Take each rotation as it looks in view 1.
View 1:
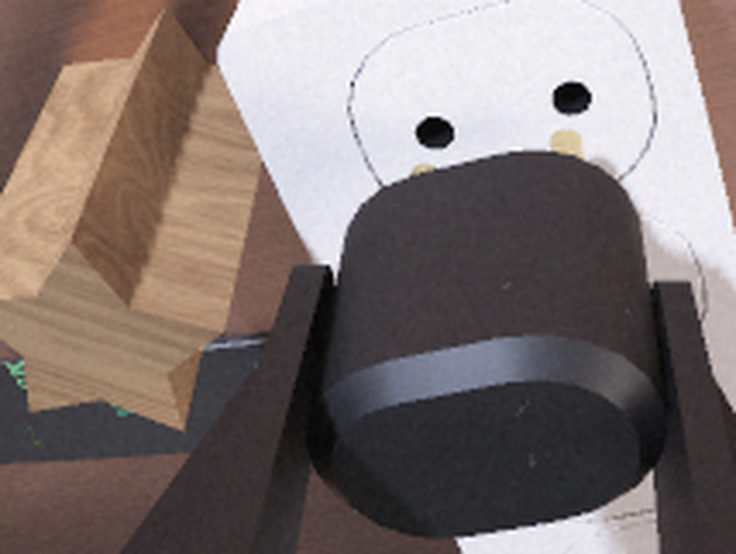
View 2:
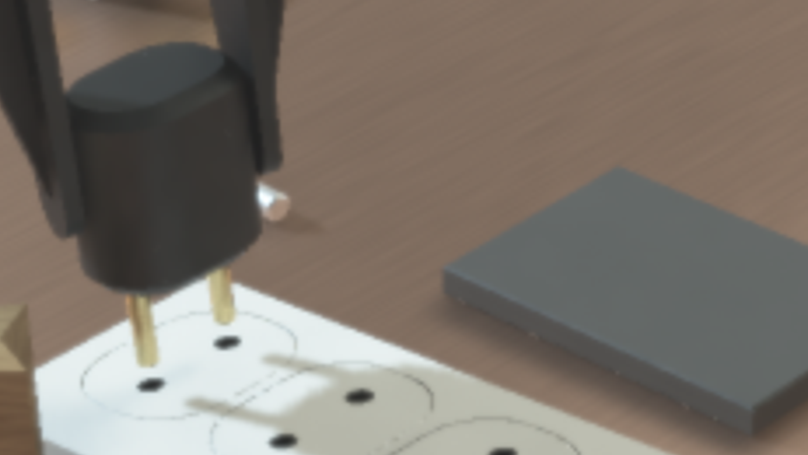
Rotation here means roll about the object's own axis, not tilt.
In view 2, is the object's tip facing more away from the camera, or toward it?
Away
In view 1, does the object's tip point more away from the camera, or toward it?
Away
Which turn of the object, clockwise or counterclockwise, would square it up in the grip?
Clockwise
